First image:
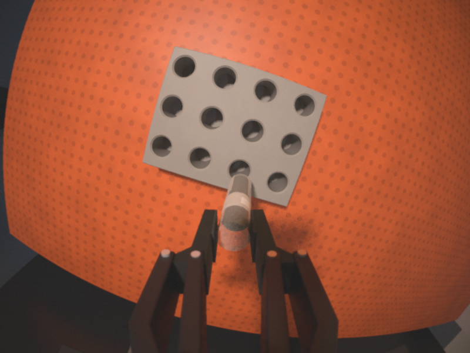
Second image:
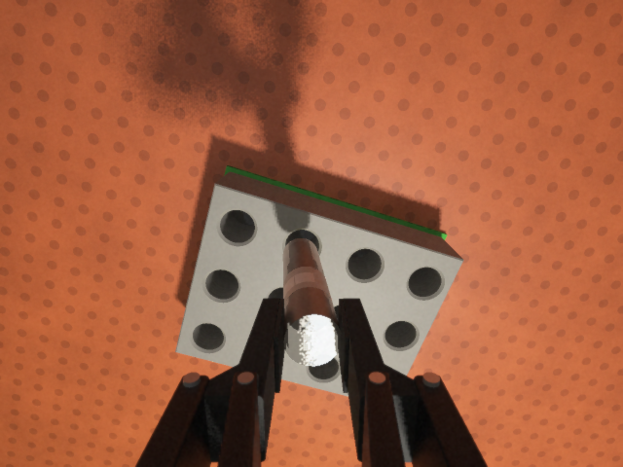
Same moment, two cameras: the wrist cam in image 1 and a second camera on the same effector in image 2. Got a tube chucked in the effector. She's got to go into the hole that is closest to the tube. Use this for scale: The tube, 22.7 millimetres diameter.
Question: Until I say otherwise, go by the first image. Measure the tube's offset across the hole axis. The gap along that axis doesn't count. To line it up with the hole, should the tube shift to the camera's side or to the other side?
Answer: the camera's side

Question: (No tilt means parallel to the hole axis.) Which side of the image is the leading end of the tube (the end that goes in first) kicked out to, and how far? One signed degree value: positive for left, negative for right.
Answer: -5°

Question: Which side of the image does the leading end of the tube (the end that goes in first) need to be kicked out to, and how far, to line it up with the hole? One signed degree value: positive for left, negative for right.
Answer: 5°

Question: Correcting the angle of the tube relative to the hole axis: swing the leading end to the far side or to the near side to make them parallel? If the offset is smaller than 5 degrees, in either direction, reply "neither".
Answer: neither

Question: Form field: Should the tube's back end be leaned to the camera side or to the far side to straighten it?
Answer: The back end should be leaned 2° to the camera side.
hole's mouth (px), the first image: (239, 171)
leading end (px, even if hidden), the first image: (240, 183)
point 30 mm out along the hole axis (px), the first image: (240, 178)
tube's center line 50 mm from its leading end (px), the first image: (237, 204)
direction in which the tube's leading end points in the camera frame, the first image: [0.08, -0.29, 0.95]
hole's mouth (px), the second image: (302, 246)
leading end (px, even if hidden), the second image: (300, 254)
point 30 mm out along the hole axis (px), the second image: (301, 263)
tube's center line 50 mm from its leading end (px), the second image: (305, 286)
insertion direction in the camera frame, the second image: [0.00, -0.33, 0.94]
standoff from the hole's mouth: 2.9 cm
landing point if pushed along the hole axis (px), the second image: (301, 239)
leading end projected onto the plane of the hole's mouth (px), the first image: (239, 176)
